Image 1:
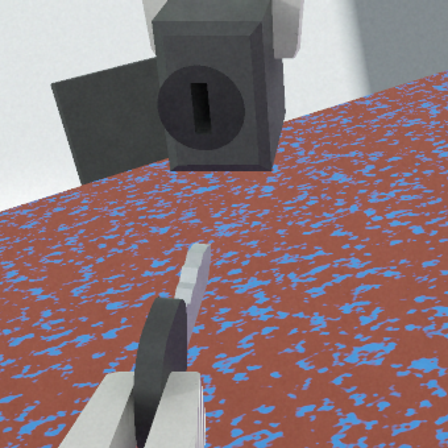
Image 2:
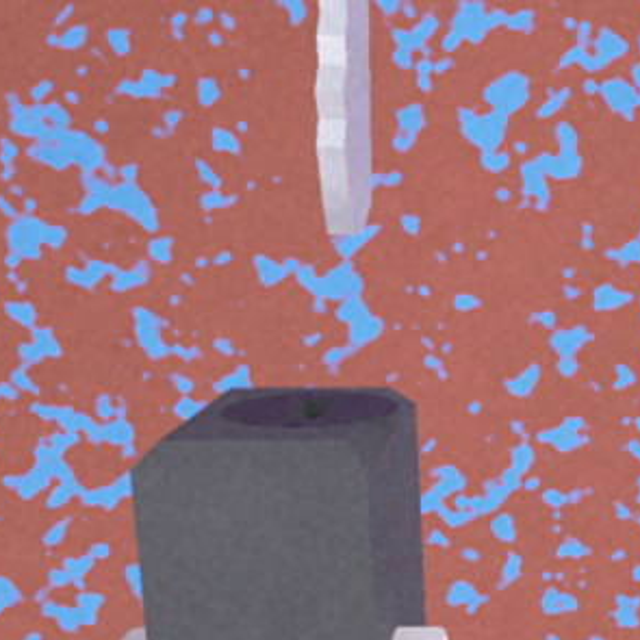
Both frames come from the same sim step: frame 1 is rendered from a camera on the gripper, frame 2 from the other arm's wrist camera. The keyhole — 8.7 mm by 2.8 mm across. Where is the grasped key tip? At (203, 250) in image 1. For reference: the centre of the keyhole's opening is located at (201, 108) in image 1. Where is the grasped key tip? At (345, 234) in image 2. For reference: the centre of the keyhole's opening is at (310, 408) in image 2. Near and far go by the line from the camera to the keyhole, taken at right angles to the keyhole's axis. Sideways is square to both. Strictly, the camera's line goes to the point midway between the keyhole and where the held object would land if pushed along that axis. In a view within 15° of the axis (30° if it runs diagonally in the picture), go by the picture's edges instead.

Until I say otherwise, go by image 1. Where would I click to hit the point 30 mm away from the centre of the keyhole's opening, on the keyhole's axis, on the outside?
(168, 177)

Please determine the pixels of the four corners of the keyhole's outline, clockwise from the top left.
(190, 82), (207, 82), (212, 134), (195, 134)

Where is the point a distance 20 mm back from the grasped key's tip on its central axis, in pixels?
(181, 318)

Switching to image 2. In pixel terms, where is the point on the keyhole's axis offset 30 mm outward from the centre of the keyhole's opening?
(285, 19)

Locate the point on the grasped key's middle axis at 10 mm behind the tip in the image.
(343, 120)

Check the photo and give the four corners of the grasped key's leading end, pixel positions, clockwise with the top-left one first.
(328, 234), (336, 233), (362, 234), (354, 235)

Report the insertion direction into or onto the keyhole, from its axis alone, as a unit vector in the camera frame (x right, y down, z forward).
[0.00, 0.95, 0.30]

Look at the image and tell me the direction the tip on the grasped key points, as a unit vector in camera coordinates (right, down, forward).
[-0.02, 0.97, 0.23]

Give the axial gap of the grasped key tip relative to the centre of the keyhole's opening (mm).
12

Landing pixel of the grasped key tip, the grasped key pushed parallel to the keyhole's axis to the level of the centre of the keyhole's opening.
(353, 366)

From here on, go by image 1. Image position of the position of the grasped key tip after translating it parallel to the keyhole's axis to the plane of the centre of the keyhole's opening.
(213, 220)

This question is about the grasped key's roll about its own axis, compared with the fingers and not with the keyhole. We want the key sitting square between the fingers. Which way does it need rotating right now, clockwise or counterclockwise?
It needs rotating counterclockwise, by 6°.

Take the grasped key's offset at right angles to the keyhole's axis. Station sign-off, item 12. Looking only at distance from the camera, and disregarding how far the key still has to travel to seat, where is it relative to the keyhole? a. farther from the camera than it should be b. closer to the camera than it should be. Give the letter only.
a

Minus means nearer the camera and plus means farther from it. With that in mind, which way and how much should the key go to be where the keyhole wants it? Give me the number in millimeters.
-18 mm

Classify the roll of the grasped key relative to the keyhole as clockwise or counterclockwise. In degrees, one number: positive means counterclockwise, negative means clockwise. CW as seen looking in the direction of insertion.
-6

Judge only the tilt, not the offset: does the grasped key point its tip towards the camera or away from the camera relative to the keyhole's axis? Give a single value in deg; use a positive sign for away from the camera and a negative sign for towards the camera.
-4

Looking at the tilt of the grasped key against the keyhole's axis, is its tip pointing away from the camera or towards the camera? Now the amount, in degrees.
4° towards

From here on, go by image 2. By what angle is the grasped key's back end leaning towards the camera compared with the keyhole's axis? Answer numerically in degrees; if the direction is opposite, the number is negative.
-4

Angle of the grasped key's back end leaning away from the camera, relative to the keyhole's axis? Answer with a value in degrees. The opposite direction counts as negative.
4
